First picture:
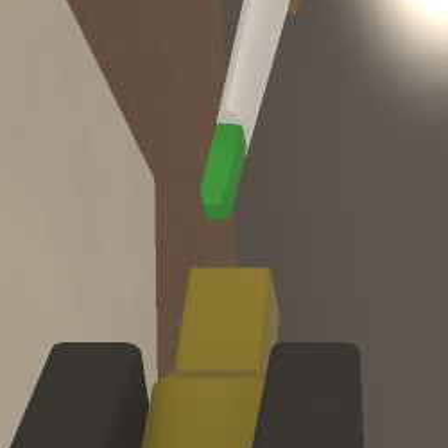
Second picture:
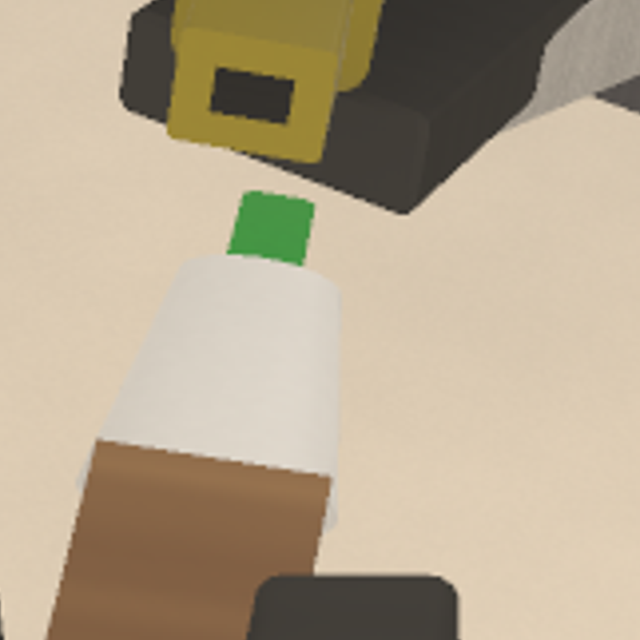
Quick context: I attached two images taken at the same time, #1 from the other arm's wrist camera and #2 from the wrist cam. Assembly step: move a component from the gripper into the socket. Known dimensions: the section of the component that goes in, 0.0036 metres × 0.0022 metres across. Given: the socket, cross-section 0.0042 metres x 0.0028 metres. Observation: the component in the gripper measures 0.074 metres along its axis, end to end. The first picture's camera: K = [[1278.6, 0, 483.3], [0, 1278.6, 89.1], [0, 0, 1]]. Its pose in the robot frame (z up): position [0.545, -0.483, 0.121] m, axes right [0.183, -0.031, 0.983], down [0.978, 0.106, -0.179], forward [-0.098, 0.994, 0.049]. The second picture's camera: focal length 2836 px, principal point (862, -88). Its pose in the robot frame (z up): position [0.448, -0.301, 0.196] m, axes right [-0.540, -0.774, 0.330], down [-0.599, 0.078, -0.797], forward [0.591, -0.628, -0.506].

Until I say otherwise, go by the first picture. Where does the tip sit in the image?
(213, 211)
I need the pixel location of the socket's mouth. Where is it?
(235, 292)
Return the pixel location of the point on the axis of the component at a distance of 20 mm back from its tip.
(255, 43)
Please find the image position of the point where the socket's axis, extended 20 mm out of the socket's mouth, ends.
(258, 113)
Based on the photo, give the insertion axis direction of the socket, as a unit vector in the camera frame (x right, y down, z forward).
[0.01, 0.77, -0.64]
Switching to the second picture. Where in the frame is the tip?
(278, 207)
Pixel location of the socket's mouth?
(252, 96)
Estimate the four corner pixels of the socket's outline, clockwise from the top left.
(216, 66), (295, 80), (287, 125), (208, 111)
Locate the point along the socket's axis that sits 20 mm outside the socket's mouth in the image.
(194, 297)
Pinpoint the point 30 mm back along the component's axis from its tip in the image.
(203, 519)
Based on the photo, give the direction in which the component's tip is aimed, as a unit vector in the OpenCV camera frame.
[-0.09, -0.33, 0.94]
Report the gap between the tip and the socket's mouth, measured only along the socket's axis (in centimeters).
0.67 cm
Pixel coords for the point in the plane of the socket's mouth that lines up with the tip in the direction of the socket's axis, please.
(294, 144)
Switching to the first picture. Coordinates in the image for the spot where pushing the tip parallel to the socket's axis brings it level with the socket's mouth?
(203, 277)
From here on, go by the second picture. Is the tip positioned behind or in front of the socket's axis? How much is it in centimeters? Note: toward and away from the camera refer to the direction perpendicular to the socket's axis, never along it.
behind, 0.22 cm
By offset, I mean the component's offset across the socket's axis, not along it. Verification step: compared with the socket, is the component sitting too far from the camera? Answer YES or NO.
YES
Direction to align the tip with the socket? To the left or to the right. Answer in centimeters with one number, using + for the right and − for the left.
-0.28
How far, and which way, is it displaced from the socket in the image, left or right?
2.8 mm right
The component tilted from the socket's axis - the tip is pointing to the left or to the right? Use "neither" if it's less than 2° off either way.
neither
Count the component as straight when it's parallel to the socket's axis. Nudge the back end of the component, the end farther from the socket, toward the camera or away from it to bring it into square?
Away from it
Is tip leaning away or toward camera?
away
